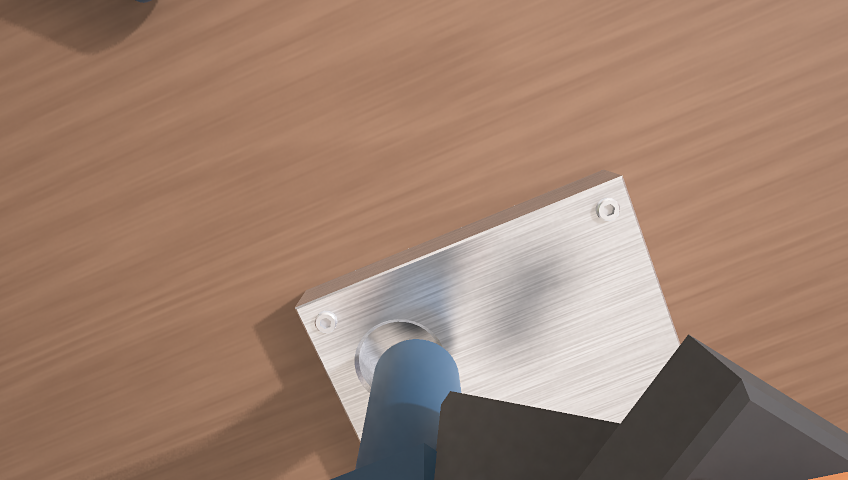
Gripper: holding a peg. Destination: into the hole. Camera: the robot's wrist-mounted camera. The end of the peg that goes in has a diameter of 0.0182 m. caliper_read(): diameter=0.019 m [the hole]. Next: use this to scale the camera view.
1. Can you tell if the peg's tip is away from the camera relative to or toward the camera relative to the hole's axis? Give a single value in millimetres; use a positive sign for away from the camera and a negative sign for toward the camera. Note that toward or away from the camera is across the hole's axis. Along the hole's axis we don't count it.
-1.0
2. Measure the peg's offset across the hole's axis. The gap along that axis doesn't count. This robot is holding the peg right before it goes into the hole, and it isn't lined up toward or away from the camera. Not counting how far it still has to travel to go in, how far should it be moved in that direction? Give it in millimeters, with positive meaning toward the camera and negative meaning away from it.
-1.0 mm
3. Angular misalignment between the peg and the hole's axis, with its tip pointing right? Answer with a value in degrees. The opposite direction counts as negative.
0
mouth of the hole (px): [400, 362]
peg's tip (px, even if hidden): [416, 375]
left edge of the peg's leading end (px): [383, 373]
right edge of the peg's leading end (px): [449, 377]
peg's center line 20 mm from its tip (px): [415, 423]
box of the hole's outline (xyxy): [358, 323, 441, 400]
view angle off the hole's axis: 24°
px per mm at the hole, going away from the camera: 4.1
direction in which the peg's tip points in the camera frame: [0.00, -0.21, 0.98]
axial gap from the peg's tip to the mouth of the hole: 8.2 mm
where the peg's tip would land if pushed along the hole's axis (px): [417, 359]
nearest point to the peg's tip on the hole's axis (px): [398, 378]
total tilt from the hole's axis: 0°
